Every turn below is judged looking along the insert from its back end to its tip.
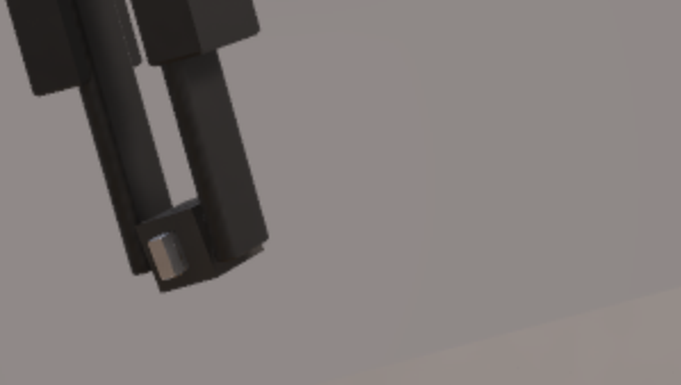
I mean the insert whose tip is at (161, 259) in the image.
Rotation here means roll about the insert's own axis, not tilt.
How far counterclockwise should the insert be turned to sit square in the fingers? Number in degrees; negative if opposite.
6
